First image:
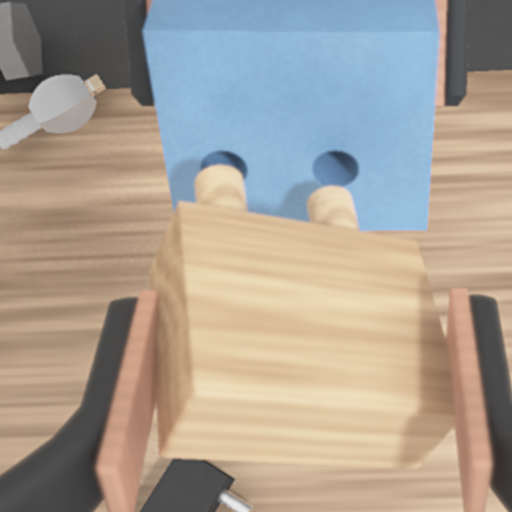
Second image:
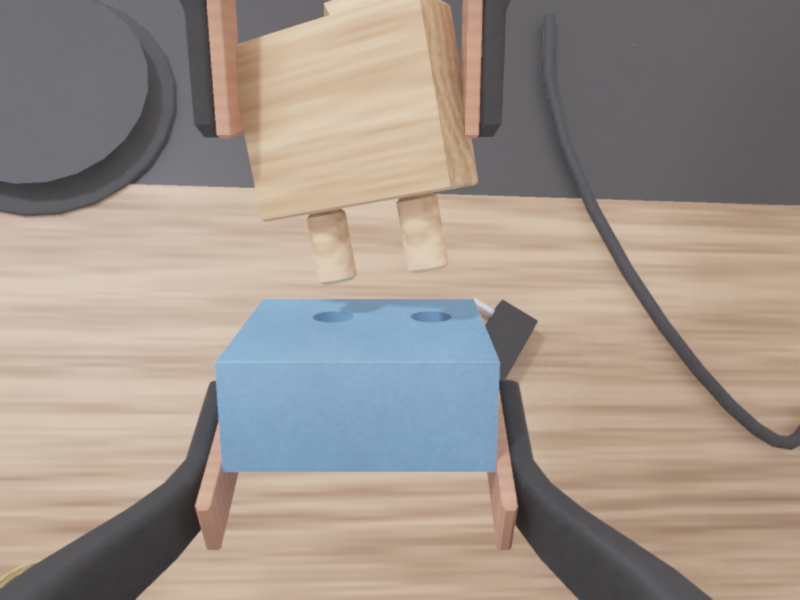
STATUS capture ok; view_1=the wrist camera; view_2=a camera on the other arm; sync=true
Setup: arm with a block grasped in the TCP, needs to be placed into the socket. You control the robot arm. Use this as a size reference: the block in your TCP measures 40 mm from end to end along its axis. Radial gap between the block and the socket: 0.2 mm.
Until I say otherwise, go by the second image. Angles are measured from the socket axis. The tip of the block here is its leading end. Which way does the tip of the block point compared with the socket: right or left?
Right

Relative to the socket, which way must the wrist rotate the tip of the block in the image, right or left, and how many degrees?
Left, 10 degrees

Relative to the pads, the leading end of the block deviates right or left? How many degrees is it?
10° right

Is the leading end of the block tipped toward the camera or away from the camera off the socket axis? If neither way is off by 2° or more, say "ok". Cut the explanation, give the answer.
toward

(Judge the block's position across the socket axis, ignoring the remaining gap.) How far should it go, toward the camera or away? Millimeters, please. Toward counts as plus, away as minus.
-2.3 mm

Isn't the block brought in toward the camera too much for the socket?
Yes

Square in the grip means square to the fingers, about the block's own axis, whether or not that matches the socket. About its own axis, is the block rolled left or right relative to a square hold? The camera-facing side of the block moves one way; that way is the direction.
left

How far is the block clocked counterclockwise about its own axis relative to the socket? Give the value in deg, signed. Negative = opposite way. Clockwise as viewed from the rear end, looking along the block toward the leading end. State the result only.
-24

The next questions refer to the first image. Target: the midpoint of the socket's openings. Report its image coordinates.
(280, 169)

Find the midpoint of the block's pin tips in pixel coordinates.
(275, 189)

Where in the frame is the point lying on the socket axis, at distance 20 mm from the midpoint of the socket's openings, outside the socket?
(271, 262)

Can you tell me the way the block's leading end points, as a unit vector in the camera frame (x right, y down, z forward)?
[-0.20, -0.73, 0.65]

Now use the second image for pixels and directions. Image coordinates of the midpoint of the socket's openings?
(382, 316)

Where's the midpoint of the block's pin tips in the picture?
(382, 275)

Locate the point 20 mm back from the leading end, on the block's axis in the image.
(360, 153)

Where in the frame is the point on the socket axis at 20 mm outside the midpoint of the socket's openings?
(381, 198)

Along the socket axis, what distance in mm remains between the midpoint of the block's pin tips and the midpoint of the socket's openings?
7.6 mm

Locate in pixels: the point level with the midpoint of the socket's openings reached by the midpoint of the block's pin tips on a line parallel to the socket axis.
(382, 320)

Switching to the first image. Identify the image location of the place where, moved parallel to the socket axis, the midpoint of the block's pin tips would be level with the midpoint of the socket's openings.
(278, 156)

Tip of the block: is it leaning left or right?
Left.
